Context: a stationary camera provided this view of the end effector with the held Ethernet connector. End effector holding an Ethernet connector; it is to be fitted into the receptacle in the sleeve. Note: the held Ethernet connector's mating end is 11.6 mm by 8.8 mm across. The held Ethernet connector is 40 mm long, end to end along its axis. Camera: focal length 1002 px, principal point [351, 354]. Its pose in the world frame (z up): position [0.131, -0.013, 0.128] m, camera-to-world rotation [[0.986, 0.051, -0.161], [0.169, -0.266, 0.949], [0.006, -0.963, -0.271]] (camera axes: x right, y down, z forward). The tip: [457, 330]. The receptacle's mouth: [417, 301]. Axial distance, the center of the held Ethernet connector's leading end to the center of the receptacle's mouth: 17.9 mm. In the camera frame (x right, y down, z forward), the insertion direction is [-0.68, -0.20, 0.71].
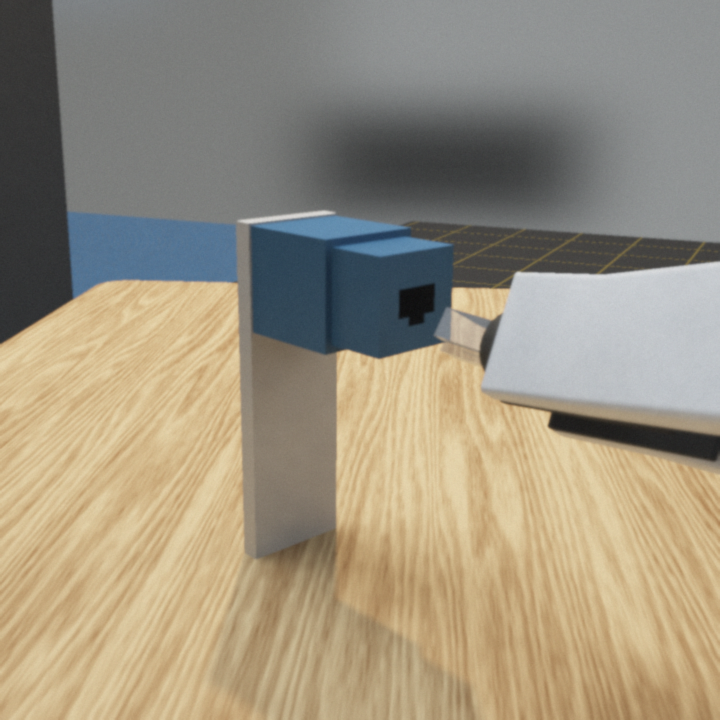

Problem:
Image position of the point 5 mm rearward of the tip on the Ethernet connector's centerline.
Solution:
[472, 335]
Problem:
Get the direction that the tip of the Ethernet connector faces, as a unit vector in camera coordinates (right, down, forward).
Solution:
[-0.57, -0.23, 0.79]
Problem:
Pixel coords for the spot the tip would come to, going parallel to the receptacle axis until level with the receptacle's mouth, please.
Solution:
[397, 316]
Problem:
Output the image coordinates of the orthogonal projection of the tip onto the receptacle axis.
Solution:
[476, 314]
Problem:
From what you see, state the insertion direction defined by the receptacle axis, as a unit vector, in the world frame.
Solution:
[-0.79, 0.61, 0.00]
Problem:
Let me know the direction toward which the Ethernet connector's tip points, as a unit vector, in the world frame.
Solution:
[-0.70, 0.71, 0.00]
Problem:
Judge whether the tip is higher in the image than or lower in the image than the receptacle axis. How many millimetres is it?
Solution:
lower, 4.4 mm
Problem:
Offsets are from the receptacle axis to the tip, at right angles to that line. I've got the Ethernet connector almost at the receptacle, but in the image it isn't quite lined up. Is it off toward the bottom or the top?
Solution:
bottom
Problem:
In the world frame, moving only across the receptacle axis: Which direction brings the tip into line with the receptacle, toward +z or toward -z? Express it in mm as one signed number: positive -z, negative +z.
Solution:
-2.6
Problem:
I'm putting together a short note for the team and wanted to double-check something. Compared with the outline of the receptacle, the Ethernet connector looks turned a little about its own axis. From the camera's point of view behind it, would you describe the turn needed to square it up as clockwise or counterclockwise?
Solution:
Counterclockwise
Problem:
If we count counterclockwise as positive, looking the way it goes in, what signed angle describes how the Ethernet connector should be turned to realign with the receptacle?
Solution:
30°
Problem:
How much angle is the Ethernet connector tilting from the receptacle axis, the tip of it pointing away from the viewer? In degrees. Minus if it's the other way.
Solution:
7
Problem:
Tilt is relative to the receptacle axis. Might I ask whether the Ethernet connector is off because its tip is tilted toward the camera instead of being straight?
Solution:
No
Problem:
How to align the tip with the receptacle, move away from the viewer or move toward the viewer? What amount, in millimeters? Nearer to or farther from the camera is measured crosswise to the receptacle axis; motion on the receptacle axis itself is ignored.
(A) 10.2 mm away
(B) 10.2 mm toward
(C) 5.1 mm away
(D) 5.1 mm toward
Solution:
C
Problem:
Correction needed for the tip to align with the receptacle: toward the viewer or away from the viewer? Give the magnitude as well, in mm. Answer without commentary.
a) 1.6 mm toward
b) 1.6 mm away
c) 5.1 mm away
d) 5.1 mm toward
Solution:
c
